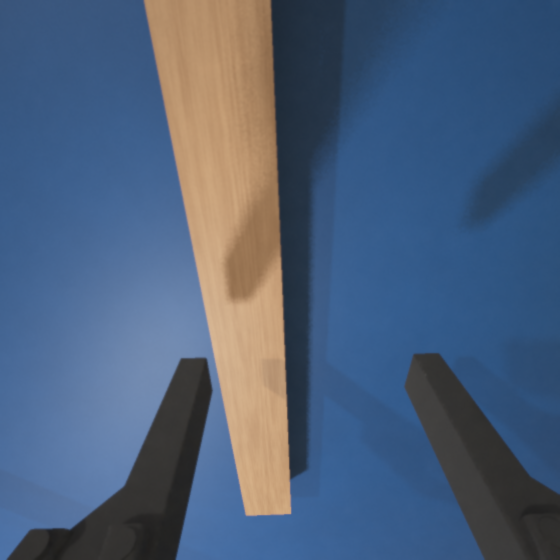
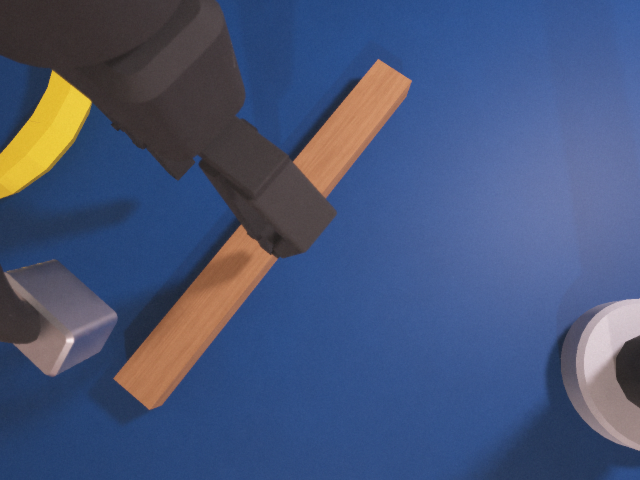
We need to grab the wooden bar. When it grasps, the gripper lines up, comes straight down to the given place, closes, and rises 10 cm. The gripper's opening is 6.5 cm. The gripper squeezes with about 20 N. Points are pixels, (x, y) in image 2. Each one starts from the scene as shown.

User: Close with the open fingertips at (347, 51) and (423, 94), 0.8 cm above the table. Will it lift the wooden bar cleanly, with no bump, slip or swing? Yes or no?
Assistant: Yes

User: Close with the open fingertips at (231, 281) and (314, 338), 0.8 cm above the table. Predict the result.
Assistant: A finger hits the wooden bar on the way in.

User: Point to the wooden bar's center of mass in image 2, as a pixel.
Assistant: (276, 221)

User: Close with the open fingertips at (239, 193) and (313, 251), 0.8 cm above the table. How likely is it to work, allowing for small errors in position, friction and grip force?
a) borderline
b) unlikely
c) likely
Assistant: c

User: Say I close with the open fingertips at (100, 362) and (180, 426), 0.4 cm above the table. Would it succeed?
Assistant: Yes.

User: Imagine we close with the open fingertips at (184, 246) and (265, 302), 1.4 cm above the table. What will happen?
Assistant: It's held firmly, and lifts cleanly.

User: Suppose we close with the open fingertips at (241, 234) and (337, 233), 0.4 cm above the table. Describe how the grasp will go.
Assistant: A finger hits the wooden bar on the way in.

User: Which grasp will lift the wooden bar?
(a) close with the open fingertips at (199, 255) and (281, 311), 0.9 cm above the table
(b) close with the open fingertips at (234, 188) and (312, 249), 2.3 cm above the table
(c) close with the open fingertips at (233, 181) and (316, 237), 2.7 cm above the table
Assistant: (a)

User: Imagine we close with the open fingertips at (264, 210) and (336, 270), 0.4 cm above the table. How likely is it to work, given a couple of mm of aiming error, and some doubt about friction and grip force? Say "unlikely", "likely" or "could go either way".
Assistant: could go either way
